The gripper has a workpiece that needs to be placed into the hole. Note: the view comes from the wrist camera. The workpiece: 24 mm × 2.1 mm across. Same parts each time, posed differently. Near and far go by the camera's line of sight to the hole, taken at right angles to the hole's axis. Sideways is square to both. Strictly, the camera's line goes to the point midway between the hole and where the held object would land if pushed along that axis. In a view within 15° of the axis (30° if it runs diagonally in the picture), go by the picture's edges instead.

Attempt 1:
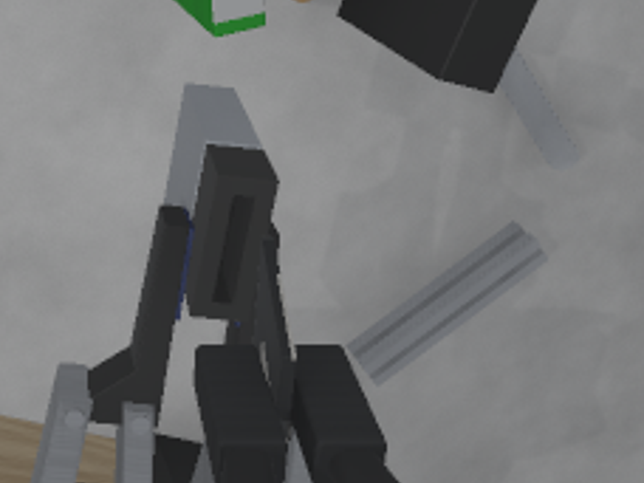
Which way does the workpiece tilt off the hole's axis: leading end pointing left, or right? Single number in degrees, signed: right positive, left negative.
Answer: 7
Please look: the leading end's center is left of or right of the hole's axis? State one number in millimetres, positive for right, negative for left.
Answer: 2.7
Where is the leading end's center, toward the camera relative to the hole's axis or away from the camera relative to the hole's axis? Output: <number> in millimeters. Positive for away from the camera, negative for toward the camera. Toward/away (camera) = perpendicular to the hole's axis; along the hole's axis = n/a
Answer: -5.2
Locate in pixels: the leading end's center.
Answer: [262, 293]

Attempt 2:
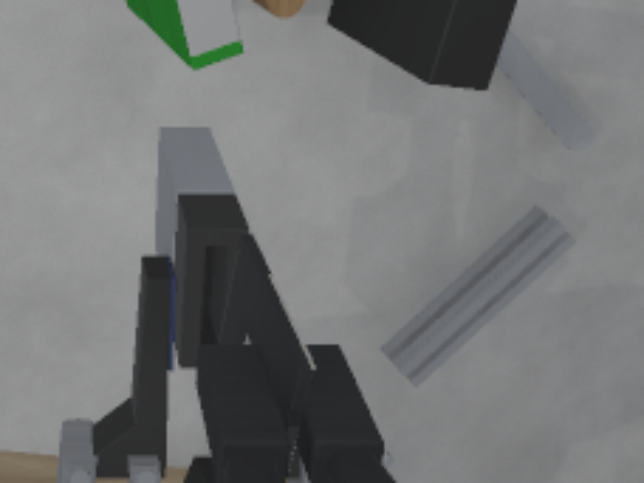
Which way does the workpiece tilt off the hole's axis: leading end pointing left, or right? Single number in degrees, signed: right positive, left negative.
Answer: -3
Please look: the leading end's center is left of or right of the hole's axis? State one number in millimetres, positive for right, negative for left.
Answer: 4.7
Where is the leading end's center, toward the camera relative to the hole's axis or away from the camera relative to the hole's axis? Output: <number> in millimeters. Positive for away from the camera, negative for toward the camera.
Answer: -16.3
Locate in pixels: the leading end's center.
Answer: [234, 286]

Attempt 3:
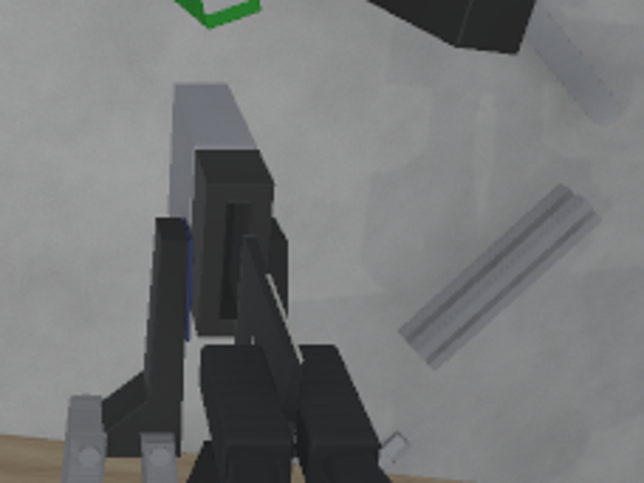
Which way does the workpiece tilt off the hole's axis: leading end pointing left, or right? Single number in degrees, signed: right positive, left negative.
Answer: 0
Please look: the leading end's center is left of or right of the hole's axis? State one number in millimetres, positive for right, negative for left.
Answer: 0.0
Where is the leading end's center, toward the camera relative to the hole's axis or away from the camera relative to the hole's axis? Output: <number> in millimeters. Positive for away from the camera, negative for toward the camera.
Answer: 0.0
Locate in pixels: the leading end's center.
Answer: [244, 290]

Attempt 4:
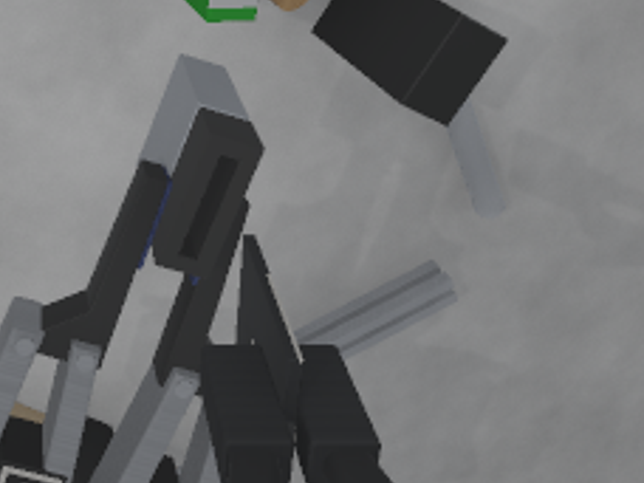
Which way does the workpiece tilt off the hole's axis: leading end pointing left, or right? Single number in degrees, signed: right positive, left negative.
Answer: 0
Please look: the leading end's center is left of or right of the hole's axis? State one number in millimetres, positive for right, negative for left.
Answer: 1.7
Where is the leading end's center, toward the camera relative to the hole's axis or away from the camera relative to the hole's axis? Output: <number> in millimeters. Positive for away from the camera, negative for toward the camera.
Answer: -2.4
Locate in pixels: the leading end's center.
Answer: [244, 291]

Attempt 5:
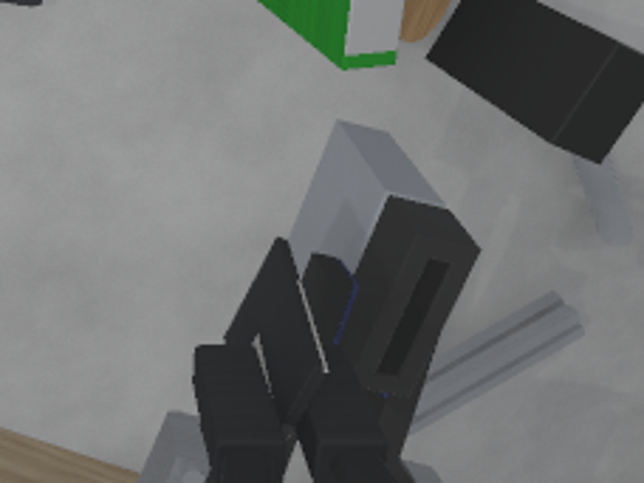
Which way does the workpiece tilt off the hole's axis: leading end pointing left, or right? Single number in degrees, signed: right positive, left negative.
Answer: 4
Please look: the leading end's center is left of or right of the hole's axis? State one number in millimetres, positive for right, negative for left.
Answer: -23.8
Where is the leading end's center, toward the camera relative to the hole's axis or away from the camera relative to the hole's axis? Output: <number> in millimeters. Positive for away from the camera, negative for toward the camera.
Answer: -20.2
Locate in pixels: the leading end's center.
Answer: [254, 288]

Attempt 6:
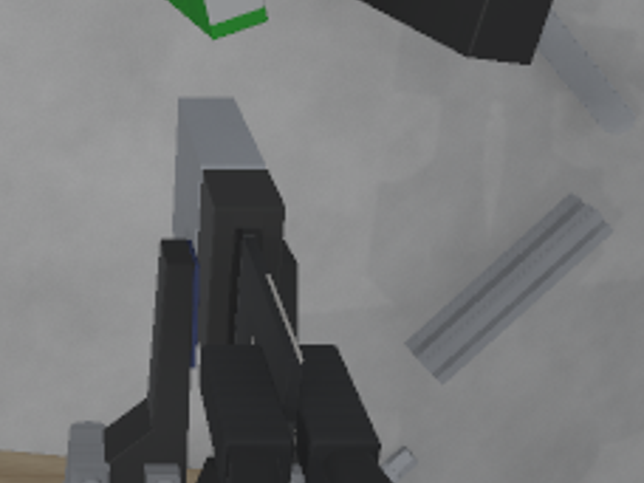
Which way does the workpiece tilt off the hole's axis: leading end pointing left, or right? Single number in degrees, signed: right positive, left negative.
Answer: 0
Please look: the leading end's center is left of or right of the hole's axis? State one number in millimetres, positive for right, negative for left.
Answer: -0.1
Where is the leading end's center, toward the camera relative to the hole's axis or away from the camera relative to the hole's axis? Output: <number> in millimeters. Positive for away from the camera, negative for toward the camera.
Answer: -0.2
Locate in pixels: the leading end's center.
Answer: [243, 290]

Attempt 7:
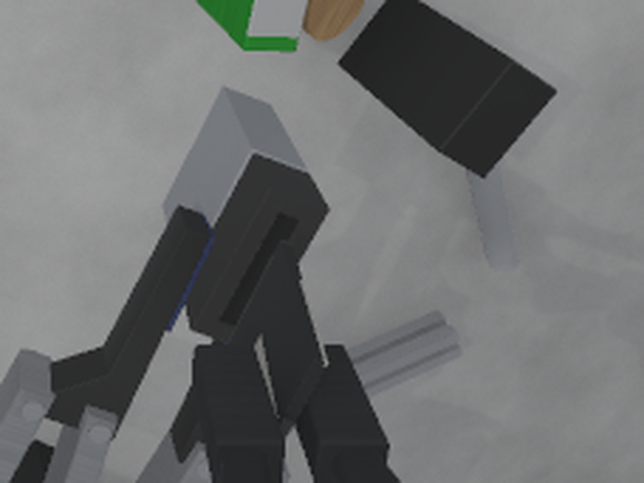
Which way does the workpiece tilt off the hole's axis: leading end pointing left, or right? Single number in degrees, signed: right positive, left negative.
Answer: 4
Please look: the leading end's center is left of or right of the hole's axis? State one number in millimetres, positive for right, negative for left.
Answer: -1.4
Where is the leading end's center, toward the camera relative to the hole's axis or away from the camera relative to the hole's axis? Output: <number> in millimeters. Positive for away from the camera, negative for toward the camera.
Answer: -1.4
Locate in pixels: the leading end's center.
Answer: [258, 293]
